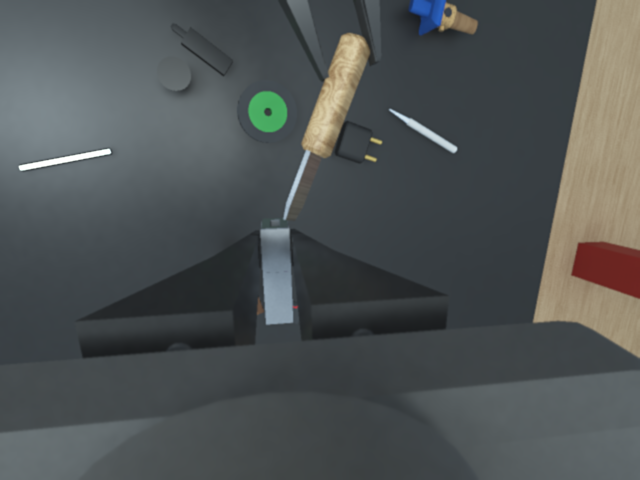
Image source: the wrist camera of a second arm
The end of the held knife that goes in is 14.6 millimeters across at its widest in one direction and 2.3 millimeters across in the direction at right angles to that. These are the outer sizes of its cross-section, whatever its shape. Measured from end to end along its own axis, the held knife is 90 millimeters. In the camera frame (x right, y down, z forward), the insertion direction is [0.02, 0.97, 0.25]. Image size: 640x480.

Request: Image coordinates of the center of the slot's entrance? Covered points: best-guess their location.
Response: [274, 222]
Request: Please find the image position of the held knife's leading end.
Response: [289, 220]
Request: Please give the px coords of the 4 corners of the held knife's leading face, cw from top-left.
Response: [283, 219], [293, 220], [294, 220], [285, 220]
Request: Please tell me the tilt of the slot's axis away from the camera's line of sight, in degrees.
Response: 78
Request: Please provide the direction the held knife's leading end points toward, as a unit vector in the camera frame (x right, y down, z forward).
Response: [-0.37, 0.92, 0.16]
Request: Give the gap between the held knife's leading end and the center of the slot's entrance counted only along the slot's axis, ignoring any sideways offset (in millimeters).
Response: 1.7
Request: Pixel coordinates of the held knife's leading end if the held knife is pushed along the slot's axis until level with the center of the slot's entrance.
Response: [289, 223]
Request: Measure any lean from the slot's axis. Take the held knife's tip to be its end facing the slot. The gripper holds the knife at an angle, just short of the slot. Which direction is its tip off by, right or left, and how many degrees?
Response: Left, 23 degrees
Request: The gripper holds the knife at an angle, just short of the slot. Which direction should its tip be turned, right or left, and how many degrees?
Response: Right, 23 degrees
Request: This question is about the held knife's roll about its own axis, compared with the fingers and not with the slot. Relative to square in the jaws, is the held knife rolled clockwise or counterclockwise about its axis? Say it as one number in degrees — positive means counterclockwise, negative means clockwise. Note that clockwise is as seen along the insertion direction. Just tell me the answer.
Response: -30
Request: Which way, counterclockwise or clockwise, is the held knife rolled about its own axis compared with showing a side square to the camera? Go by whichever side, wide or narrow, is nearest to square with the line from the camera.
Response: clockwise
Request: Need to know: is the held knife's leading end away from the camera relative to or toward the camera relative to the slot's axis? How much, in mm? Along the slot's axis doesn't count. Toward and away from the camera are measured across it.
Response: Hard to tell from this view: probably between 8.0 mm toward and 3.0 mm away. A closer look or another angle would help.
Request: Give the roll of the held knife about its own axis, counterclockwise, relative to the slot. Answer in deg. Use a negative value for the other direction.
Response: -31
